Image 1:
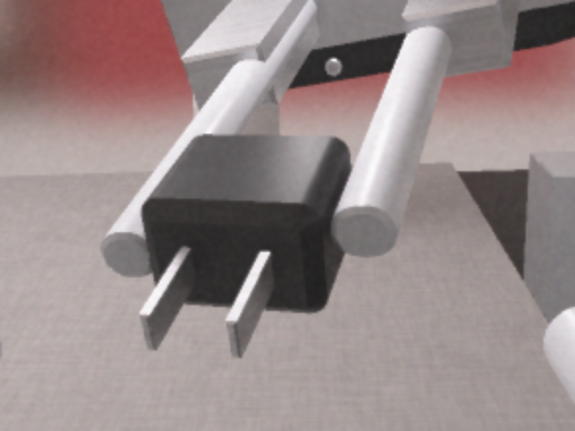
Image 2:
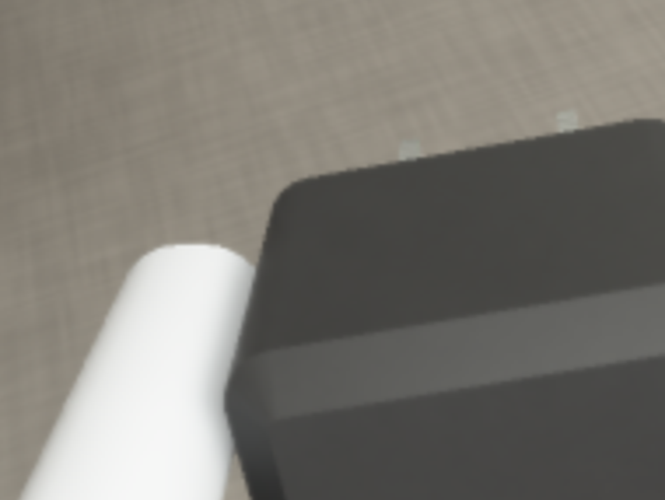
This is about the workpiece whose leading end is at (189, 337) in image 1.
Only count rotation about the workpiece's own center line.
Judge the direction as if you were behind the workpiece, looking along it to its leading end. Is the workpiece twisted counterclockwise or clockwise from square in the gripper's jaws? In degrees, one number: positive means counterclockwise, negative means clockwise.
9.9
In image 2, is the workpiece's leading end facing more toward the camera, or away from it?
Away
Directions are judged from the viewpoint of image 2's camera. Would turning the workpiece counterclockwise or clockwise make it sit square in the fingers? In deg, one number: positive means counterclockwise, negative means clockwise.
-9.9
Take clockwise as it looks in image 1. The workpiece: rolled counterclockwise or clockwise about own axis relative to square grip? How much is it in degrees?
Clockwise, 9.9 degrees
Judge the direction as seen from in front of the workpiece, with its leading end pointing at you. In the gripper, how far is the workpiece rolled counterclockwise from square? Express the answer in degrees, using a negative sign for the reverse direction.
-9.9
